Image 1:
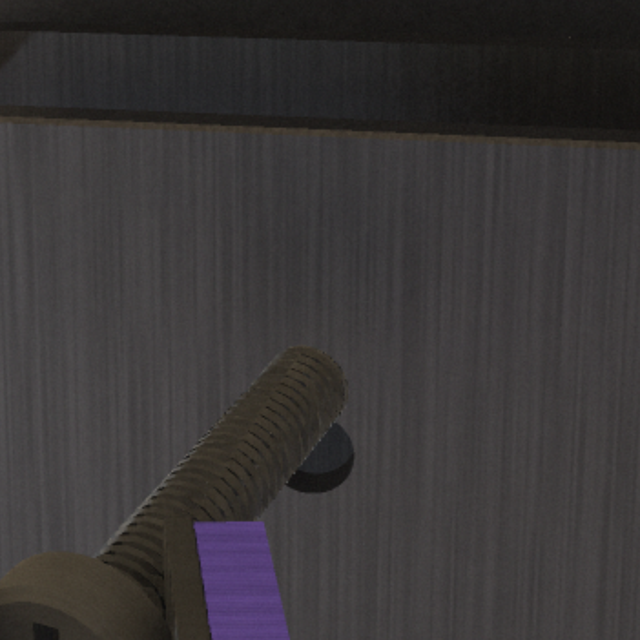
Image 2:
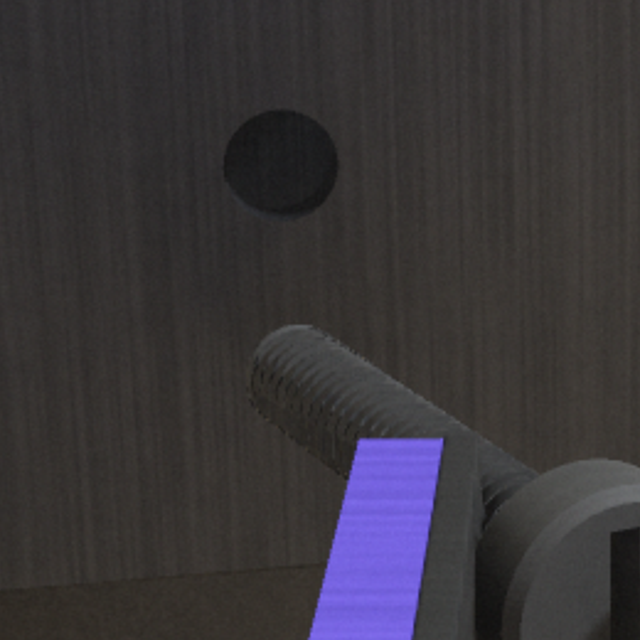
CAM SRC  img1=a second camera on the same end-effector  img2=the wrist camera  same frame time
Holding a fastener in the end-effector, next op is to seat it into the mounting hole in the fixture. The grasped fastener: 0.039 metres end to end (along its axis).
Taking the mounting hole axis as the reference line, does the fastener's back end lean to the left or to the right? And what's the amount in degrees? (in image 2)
15 degrees right

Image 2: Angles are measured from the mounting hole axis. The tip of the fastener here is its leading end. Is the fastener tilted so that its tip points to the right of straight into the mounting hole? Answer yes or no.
no

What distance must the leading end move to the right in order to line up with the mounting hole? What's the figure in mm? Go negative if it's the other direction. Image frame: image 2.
3.5

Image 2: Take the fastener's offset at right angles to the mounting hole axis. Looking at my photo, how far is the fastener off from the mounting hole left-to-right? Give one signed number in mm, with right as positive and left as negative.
-3.5 mm

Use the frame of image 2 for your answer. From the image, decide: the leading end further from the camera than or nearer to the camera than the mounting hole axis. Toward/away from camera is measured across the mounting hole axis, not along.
Further

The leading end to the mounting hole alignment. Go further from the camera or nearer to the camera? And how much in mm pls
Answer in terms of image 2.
9.2 mm nearer
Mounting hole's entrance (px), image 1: (309, 453)
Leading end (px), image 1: (309, 383)
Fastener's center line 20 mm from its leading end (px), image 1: (195, 518)
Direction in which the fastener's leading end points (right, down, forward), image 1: [0.48, -0.24, 0.84]
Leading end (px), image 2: (292, 373)
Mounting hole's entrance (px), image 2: (280, 166)
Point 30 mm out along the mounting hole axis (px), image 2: (343, 312)
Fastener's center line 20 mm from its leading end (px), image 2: (440, 479)
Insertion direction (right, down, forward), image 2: [-0.21, -0.32, 0.92]
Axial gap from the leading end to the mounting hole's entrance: 8.7 mm
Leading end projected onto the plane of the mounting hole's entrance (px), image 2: (277, 328)
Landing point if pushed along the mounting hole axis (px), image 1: (318, 332)
